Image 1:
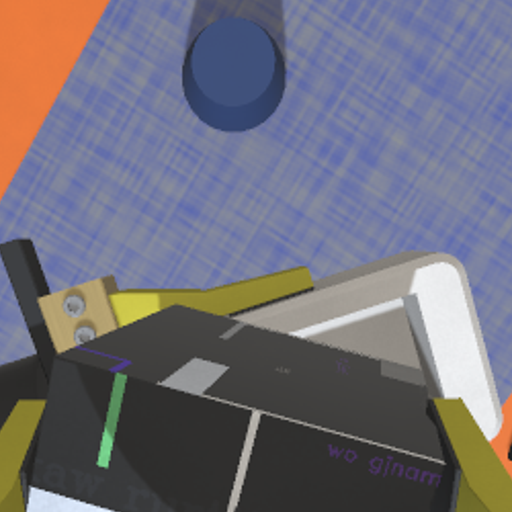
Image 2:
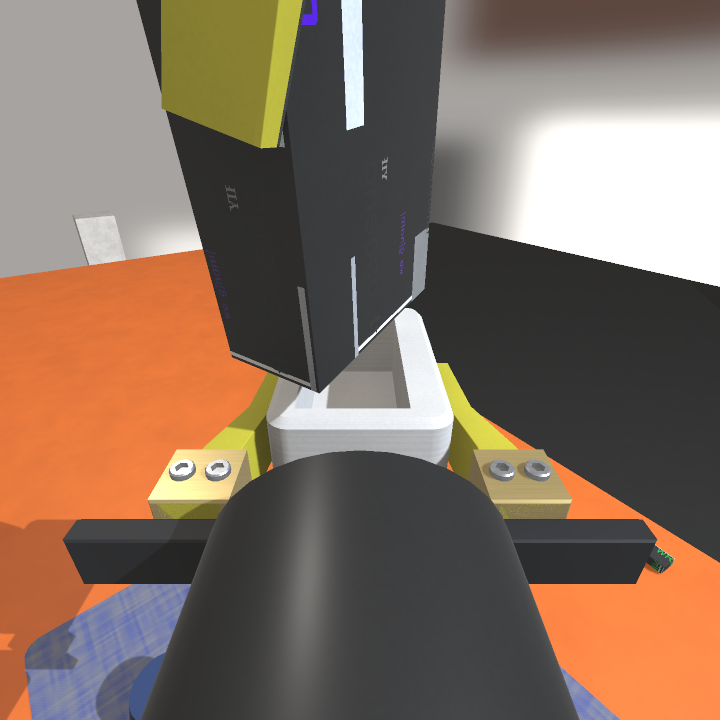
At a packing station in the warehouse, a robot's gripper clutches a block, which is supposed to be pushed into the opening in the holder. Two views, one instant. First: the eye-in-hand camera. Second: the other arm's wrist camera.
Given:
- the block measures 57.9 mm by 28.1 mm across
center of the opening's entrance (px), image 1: (314, 389)
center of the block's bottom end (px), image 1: (281, 394)
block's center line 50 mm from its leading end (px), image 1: (249, 450)
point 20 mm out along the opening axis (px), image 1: (321, 405)
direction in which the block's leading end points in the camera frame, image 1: [0.18, -0.24, 0.96]
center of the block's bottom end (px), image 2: (338, 320)
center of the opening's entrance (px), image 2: (353, 354)
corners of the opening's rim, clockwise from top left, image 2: (315, 318), (394, 318), (410, 408), (294, 408)
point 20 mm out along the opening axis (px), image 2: (353, 296)
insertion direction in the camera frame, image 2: [0.00, 0.88, 0.48]
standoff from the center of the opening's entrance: 15.6 mm
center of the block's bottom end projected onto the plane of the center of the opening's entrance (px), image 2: (339, 366)
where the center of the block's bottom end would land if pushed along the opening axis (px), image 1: (279, 383)
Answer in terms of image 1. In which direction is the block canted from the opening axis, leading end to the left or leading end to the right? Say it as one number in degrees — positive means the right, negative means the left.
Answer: +9
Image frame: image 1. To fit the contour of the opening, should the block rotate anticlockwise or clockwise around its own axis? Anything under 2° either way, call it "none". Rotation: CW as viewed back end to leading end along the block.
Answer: anticlockwise
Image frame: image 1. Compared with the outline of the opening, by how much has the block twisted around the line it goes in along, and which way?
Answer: Clockwise, 32°.
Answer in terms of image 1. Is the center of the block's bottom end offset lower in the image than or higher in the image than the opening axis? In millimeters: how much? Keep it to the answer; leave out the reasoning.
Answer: higher, 1.6 mm
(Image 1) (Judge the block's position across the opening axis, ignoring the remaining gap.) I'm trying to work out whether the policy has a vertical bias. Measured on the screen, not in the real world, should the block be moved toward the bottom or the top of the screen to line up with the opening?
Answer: Bottom
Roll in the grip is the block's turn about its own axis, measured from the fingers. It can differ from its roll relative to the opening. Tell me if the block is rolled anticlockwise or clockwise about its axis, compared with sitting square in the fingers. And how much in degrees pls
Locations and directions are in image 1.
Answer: clockwise, 14°
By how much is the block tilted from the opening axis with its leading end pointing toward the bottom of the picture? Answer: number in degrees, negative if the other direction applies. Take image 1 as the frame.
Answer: -1
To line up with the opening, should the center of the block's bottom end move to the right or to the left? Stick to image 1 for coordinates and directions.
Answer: right
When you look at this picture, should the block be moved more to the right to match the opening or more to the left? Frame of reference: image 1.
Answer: right
